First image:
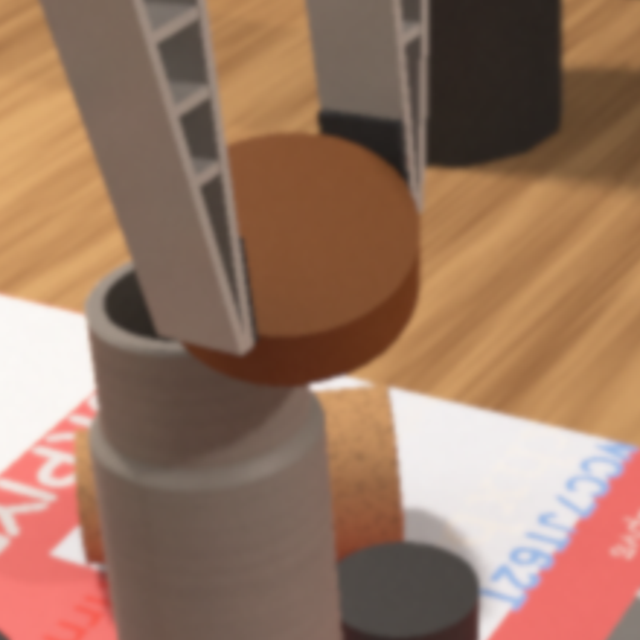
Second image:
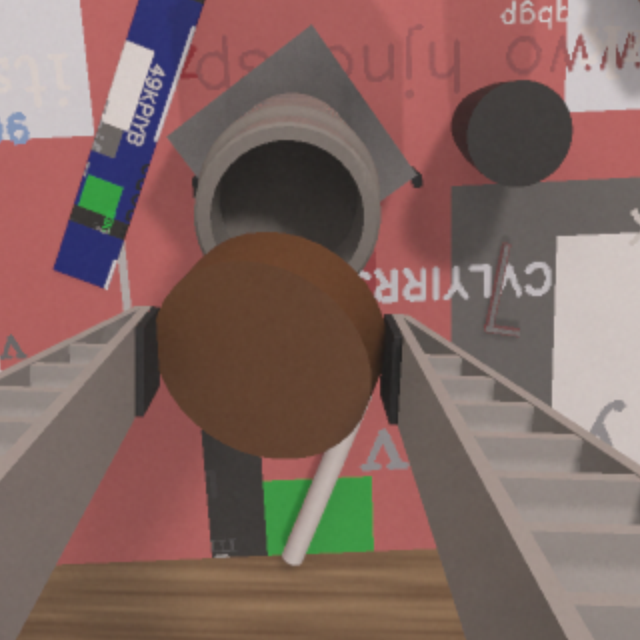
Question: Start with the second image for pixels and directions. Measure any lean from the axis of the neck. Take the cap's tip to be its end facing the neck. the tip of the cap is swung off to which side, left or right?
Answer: right
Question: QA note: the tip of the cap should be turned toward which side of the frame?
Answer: Left
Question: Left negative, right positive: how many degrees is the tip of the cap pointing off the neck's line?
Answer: 17°
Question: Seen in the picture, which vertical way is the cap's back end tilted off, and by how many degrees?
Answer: Down, 12°
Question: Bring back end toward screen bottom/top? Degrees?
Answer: Toward screen top, 12°
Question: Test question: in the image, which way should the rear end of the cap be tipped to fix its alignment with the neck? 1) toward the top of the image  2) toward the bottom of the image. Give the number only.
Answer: 1
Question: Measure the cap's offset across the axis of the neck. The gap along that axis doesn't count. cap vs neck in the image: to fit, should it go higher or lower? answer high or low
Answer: high
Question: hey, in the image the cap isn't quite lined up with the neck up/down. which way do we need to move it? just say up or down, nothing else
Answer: up
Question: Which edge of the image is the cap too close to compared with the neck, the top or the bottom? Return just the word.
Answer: bottom
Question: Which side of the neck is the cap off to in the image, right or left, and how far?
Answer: Left, 0.9 mm
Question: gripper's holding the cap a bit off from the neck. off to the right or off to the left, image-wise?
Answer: to the left
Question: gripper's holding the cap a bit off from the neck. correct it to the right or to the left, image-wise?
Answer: to the right
